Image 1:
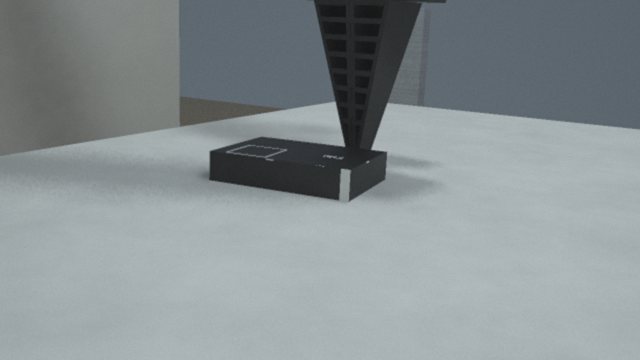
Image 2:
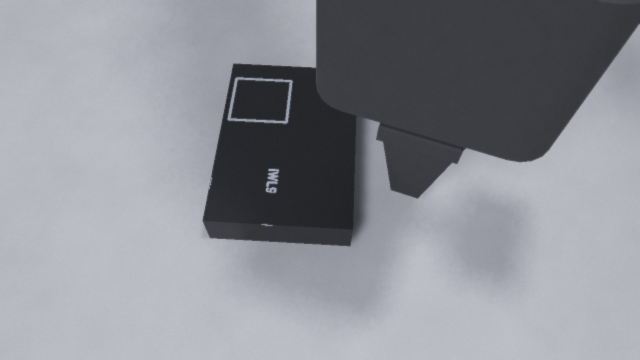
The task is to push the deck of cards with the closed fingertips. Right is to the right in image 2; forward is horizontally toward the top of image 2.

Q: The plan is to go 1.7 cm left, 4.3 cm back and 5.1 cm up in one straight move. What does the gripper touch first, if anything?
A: Nothing
